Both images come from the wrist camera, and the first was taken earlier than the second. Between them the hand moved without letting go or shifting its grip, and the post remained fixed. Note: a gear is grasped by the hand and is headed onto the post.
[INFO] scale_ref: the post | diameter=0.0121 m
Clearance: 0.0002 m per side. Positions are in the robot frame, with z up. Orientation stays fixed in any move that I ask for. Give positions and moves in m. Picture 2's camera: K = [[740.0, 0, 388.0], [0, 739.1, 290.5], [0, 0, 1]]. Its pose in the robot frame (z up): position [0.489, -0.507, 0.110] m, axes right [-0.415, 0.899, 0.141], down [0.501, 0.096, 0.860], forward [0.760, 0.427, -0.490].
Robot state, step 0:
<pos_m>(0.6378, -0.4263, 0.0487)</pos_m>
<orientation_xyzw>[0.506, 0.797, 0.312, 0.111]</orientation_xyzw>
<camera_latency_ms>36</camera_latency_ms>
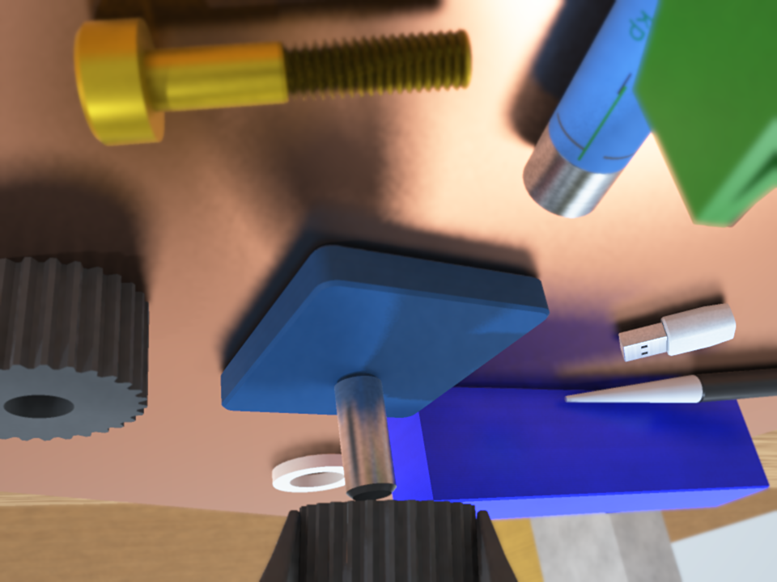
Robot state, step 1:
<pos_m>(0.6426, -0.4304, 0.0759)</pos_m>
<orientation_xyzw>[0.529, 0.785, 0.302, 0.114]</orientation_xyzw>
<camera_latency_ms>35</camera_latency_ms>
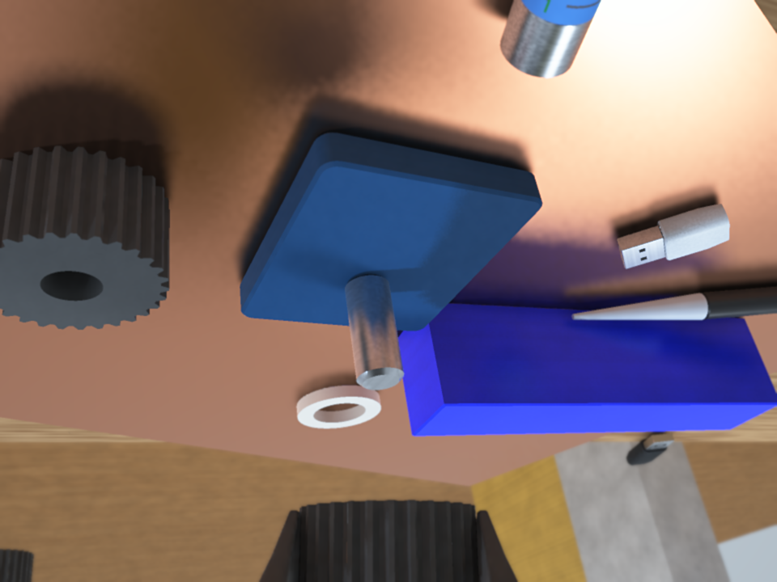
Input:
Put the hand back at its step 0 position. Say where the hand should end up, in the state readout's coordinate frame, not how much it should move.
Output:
(0.6378, -0.4263, 0.0487)
